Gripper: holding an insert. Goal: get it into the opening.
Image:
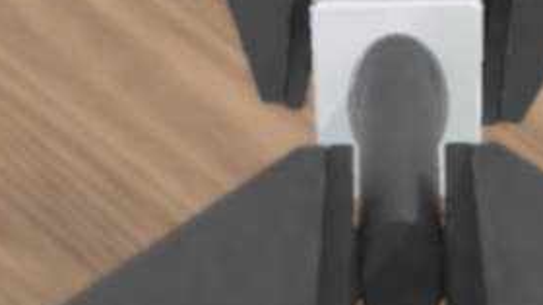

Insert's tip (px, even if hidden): (398, 105)
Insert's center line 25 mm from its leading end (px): (400, 249)
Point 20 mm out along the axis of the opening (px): (400, 216)
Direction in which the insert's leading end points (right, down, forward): [0.00, -0.48, 0.88]
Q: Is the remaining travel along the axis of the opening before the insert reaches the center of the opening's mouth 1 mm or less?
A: Yes
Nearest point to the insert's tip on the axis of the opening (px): (398, 105)
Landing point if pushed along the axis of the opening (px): (398, 105)
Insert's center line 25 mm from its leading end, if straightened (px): (400, 249)
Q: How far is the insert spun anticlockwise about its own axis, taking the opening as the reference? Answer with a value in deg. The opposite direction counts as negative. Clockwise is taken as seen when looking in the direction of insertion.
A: 0
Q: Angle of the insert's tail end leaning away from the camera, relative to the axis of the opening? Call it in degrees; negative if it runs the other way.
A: 0
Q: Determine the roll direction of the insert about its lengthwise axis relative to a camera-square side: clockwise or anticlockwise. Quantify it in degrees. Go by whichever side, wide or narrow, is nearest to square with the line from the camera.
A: 0 degrees
